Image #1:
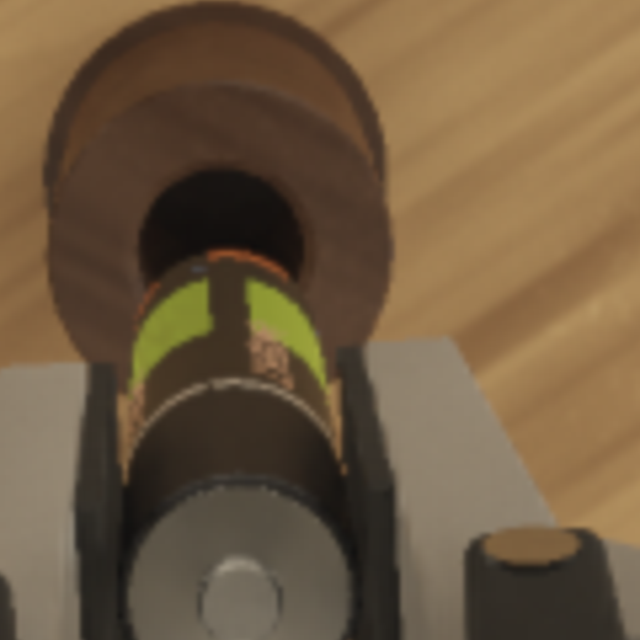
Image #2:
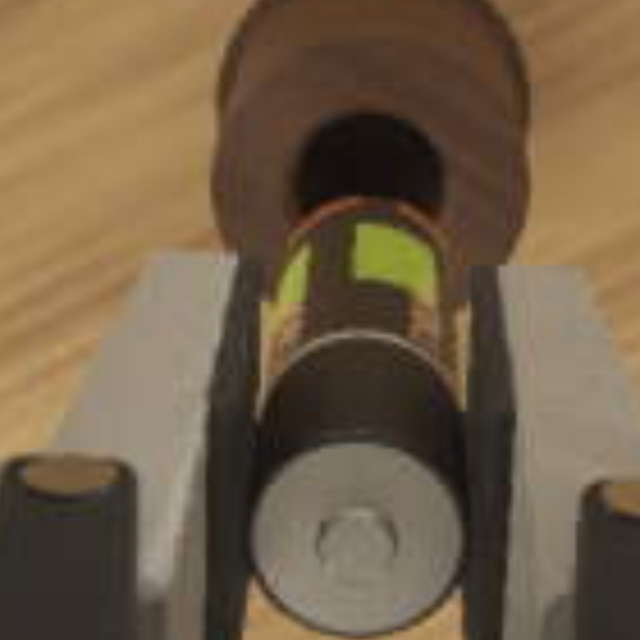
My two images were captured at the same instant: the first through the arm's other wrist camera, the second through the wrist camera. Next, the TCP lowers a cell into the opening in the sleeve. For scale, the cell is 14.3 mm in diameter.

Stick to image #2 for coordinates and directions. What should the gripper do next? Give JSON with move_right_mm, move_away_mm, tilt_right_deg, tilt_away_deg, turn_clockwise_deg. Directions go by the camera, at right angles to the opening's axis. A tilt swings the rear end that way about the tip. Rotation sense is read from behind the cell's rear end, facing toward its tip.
{"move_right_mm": -0.1, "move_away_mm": 0.0, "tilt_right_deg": 0, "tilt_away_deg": 0, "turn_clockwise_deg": 0}
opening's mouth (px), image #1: (220, 253)
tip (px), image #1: (224, 340)
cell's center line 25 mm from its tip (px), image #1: (231, 449)
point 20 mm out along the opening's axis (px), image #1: (224, 318)
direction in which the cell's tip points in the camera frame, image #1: [-0.04, -0.05, 1.00]
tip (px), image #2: (367, 276)
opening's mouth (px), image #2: (369, 189)
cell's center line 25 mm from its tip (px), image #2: (362, 387)
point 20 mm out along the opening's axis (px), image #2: (367, 255)
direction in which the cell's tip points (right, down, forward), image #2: [0.03, -0.28, 0.96]
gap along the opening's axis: 25.8 mm
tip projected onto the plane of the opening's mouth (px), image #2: (370, 188)
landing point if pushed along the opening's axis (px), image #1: (219, 254)
